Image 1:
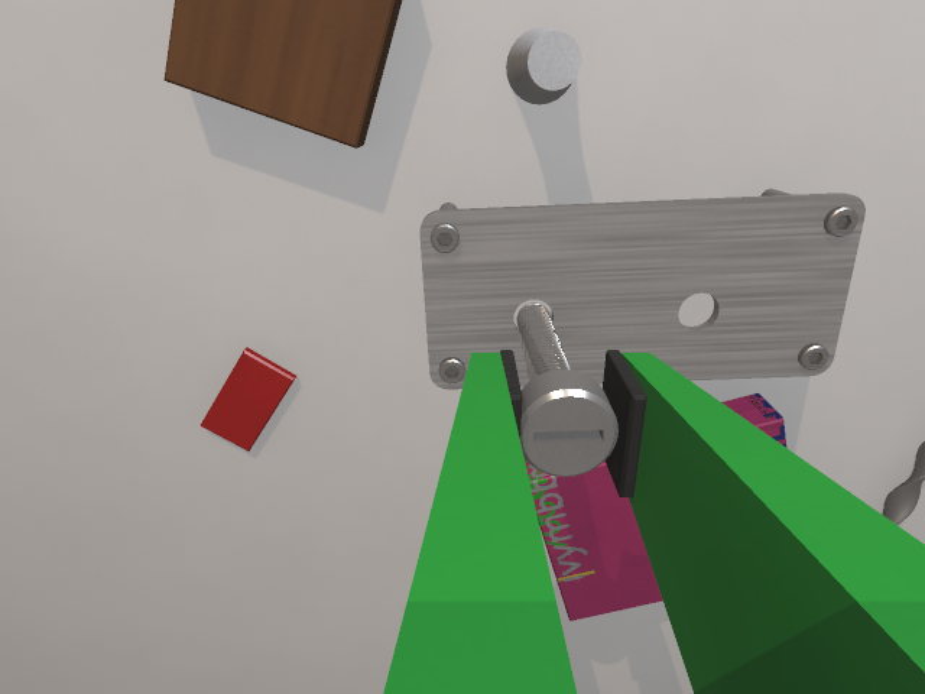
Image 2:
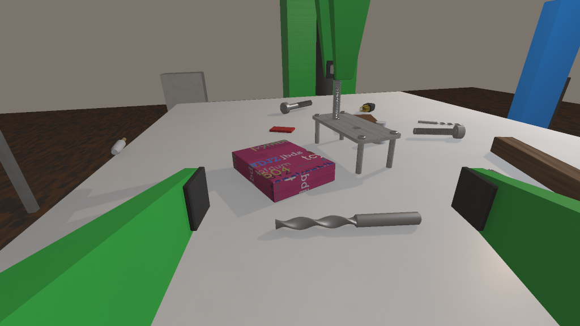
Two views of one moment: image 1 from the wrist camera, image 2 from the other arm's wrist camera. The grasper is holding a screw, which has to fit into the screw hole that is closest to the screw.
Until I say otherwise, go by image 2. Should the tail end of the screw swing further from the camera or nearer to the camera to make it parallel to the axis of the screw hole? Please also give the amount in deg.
1° nearer
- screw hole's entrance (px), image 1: (533, 318)
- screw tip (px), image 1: (533, 318)
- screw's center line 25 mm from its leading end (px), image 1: (546, 362)
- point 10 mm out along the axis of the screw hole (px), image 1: (538, 334)
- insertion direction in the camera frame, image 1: [0.00, -0.39, 0.92]
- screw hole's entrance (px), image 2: (335, 118)
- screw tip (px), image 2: (335, 118)
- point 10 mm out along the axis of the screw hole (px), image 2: (336, 109)
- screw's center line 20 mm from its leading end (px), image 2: (336, 99)
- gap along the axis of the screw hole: 0 mm
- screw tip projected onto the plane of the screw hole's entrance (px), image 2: (335, 118)
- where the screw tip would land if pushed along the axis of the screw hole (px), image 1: (533, 318)
